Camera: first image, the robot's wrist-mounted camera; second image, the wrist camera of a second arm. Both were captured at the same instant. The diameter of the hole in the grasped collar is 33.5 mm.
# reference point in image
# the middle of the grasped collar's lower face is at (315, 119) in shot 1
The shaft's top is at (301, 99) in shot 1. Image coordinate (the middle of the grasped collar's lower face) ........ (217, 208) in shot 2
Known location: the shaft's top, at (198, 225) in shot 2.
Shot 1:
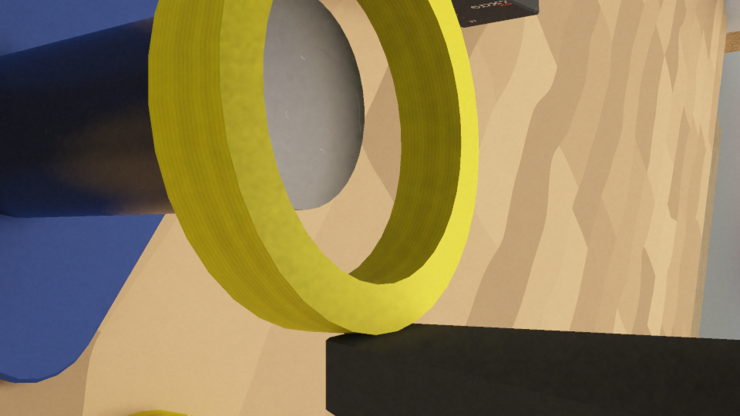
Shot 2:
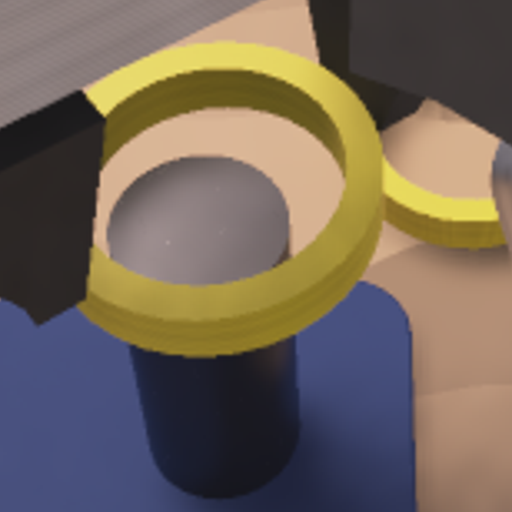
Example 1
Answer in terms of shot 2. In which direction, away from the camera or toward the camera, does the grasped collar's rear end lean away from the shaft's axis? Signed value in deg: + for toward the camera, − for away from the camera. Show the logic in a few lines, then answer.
If it were straight, the grasped collar would be seen about 38° from end-on
It's seen about 37° from end-on
Its rear end leans 38 - 37 = 1° toward the camera, so its leading end points away from the camera
Final answer: 1
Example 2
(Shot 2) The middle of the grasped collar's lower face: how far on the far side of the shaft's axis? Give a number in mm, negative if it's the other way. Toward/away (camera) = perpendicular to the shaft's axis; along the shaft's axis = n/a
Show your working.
Shot 2: leading end at (217, 208), shaft at (198, 225)
Shot 1: leading end at (315, 119), shaft at (301, 99)
Let g be the gap along the axis, d the offset away from shot 2's camera, and s the offset to the right in shot 2
s ≈ 2.6 mm
In shot 2 it looks 1.8 mm out along the axis: 0.6 g + 0.8 d - 0.01 s = 1.8
In shot 1 it looks 2.3 mm across the axis (down is positive): 0.64 d + 0.77 s = 2.3
Solving: g = 2.4 mm, d = 0.5 mm
Final answer: 0.5
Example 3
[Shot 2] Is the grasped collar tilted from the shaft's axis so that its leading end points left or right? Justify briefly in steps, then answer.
Leading end at (217, 208)
10 mm back along its center line: (209, 160)
If it were straight, that would be at (211, 158)
The difference has a component of 2.3 px left
At about 8.27 px/mm, that's 2.3 / 8.27 = 0.3 mm
Its rear end leans asin(0.3 / 10) = 2° that way, so its leading end points right
Final answer: Right
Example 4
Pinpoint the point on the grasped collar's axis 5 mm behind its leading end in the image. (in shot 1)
(355, 113)
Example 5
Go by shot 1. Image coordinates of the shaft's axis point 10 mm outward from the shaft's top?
(381, 88)
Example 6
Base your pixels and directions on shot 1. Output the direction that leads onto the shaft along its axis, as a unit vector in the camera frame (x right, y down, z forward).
[-0.83, 0.02, 0.56]
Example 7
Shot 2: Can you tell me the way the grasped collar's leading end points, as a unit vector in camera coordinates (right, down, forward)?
[-0.02, 0.68, 0.73]
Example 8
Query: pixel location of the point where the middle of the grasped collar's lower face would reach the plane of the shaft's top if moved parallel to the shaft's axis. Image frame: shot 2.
(218, 220)
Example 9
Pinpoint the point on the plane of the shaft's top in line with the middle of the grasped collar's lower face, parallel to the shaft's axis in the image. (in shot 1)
(297, 121)
